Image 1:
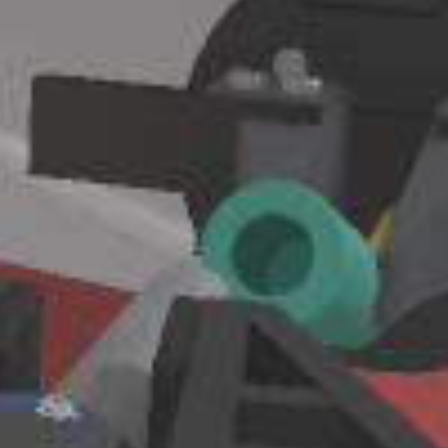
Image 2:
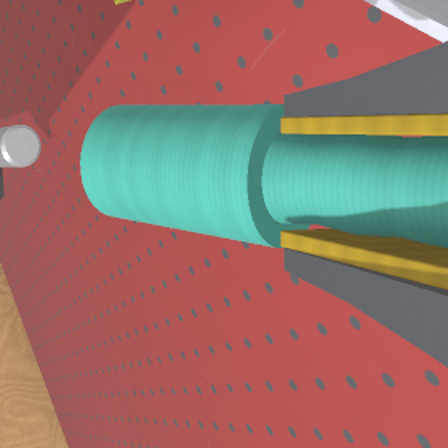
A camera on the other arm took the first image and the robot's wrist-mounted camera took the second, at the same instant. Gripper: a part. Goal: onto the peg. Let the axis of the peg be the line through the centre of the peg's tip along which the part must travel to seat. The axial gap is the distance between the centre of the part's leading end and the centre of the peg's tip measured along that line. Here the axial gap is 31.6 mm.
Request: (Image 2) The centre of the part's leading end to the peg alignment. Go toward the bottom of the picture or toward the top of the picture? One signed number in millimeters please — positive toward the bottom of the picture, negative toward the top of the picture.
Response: -3.3
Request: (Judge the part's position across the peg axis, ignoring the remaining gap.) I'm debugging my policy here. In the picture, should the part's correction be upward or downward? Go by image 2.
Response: Upward
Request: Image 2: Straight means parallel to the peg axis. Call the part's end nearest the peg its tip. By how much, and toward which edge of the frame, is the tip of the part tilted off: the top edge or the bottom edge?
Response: 6° toward the top edge
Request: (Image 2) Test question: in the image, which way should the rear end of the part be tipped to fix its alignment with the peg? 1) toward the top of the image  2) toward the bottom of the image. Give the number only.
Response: 1
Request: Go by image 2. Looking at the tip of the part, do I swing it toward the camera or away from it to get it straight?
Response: Away
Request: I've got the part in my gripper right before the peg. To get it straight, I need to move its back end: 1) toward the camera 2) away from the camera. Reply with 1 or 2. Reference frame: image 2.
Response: 1
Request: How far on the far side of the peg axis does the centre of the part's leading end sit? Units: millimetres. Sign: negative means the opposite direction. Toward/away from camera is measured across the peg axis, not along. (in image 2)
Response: 2.0
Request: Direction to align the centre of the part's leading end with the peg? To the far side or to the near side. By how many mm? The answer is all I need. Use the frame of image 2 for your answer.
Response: near side, 2.0 mm
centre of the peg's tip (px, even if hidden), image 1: (188, 306)
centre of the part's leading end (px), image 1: (272, 254)
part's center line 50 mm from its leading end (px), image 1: (345, 306)
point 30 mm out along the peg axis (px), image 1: (241, 235)
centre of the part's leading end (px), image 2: (118, 160)
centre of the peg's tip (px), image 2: (22, 145)
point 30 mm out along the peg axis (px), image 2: (98, 138)
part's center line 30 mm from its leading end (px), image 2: (355, 182)
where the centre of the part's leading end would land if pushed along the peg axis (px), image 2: (33, 162)
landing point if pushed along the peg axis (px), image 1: (222, 332)
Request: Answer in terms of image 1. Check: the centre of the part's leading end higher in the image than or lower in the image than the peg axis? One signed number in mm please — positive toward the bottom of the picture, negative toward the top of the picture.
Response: 2.3
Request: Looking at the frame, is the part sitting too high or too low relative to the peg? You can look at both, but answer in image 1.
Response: Too low
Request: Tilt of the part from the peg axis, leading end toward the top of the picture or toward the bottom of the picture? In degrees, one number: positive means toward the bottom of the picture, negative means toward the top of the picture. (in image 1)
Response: -20
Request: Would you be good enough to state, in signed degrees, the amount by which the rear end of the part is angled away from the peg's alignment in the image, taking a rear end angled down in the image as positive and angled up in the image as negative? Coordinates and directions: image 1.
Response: +20°
